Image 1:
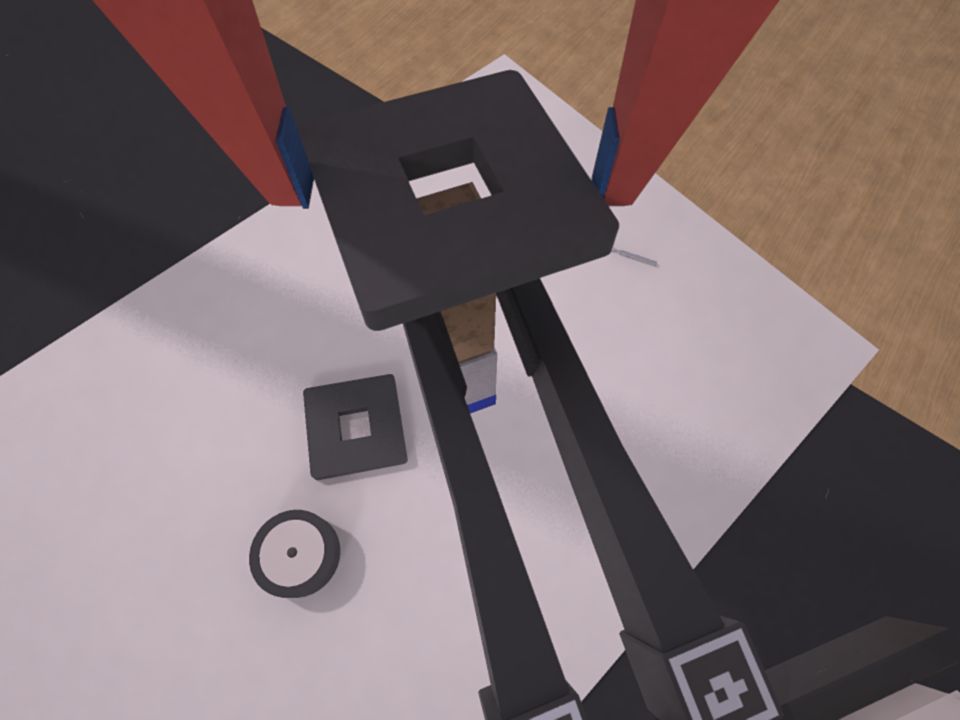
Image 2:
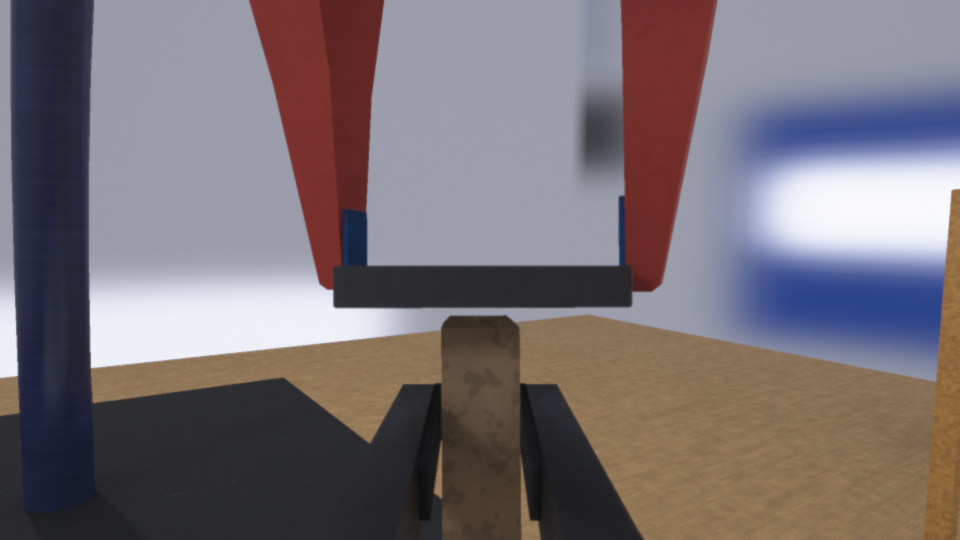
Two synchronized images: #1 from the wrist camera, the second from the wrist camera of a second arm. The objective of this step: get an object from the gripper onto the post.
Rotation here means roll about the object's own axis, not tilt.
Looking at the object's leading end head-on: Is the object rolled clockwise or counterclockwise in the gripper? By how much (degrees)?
clockwise, 21.6°
